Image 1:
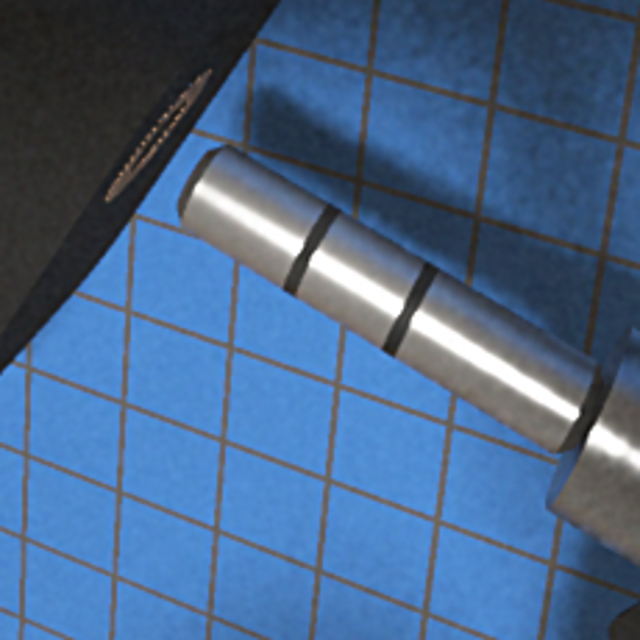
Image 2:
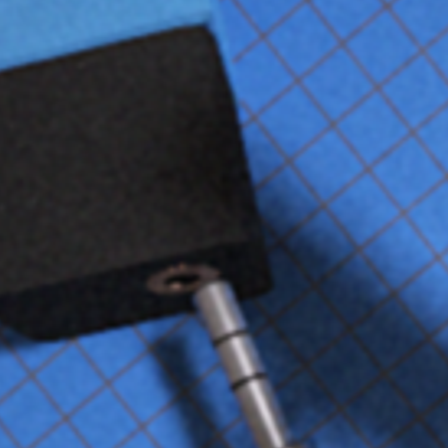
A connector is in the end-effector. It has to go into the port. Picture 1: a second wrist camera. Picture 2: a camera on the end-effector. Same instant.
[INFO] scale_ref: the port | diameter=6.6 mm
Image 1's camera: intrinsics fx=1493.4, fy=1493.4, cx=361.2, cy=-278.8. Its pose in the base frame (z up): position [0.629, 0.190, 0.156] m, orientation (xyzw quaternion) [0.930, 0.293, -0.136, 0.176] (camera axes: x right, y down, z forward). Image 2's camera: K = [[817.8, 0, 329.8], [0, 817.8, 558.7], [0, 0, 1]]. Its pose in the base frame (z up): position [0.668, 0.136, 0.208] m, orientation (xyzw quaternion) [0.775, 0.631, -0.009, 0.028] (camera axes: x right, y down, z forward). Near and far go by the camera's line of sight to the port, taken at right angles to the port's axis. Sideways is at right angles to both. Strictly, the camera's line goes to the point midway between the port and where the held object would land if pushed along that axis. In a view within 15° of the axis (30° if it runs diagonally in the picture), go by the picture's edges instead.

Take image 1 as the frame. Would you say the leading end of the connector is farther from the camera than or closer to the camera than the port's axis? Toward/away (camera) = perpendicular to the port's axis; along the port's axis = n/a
Closer

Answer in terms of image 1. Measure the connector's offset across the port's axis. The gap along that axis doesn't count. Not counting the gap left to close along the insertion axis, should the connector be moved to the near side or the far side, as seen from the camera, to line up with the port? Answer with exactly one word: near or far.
far

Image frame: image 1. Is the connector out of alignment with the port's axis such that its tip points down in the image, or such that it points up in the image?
Down

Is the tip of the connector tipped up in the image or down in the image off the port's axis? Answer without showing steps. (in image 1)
Down

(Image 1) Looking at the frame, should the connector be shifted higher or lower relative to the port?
Higher

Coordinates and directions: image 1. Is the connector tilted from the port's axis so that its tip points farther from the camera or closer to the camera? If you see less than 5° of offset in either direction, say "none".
Farther
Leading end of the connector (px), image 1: x=194, y=178
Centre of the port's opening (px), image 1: x=159, y=134
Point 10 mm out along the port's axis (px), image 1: x=263, y=220
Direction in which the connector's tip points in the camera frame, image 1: [-0.87, -0.44, 0.23]
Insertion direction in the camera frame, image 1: [-0.79, -0.59, 0.15]
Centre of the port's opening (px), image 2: x=182, y=279
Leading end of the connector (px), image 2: x=208, y=287
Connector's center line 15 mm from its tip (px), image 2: x=244, y=372
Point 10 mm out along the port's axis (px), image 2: x=194, y=337
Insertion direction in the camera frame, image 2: [-0.20, -0.98, -0.02]
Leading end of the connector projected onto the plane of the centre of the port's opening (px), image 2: x=202, y=259
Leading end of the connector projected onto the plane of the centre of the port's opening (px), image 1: x=143, y=136

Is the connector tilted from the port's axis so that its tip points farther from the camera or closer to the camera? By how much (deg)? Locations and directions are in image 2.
2° farther

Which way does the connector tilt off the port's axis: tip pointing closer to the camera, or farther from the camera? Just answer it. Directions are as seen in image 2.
Farther
